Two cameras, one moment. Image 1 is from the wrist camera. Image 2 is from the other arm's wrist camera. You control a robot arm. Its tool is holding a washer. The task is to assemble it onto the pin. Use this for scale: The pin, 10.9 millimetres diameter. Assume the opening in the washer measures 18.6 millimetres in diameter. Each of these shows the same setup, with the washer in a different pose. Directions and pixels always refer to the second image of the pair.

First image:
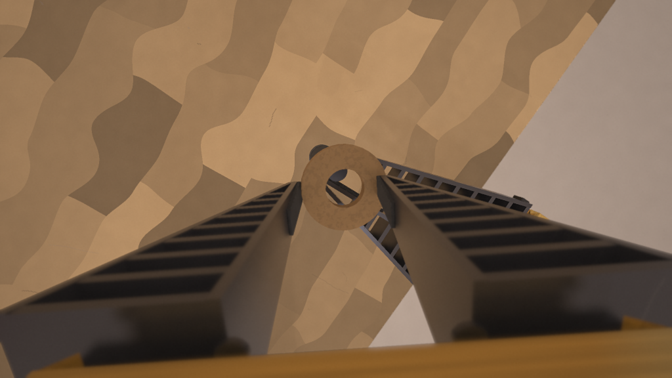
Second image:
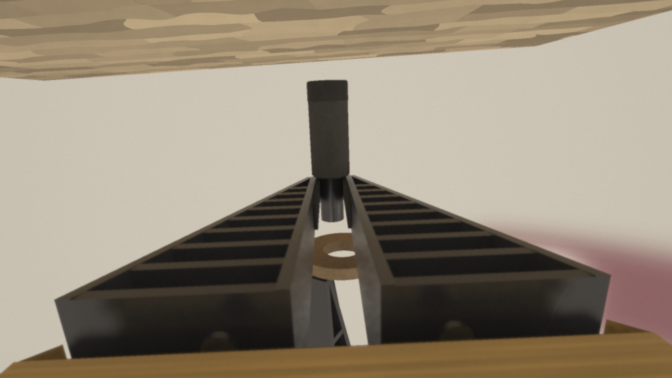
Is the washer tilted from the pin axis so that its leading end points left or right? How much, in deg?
0°

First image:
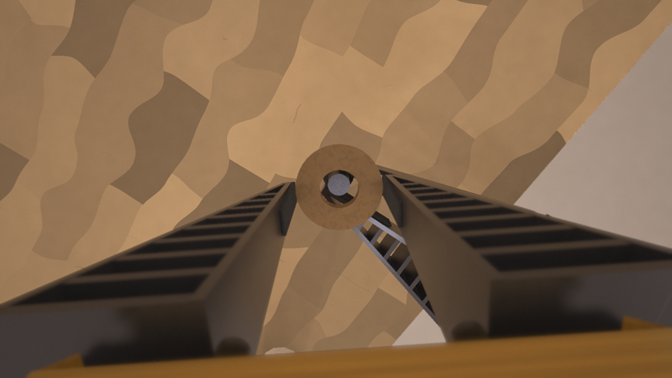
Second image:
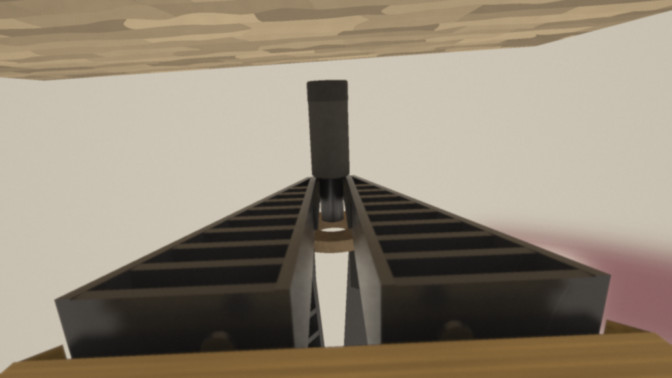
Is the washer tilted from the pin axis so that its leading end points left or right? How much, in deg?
0°
